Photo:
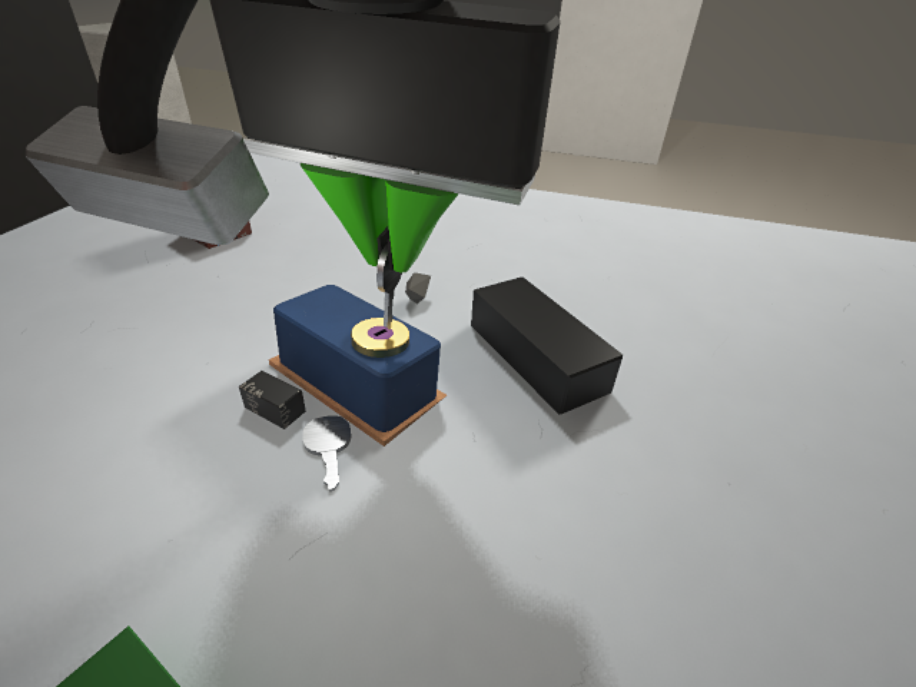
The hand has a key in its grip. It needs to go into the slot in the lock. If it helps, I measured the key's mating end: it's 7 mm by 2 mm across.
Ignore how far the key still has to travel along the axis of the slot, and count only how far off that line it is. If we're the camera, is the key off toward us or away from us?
toward us
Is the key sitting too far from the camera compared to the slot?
No
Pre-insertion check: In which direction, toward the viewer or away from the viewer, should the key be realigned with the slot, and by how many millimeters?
Away from the viewer, 2.9 mm
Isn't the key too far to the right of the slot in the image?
Yes
